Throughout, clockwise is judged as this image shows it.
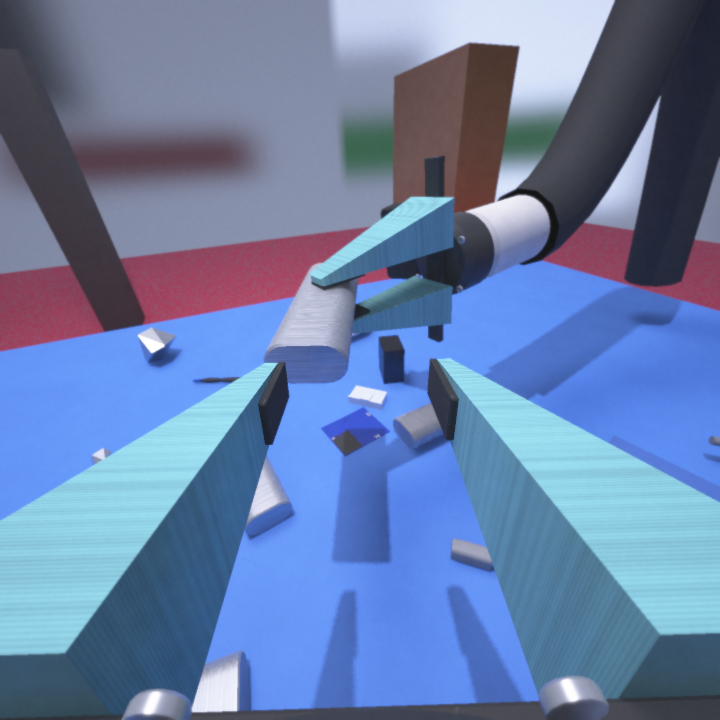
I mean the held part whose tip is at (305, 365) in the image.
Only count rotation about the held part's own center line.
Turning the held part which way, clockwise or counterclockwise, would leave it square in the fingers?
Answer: counterclockwise
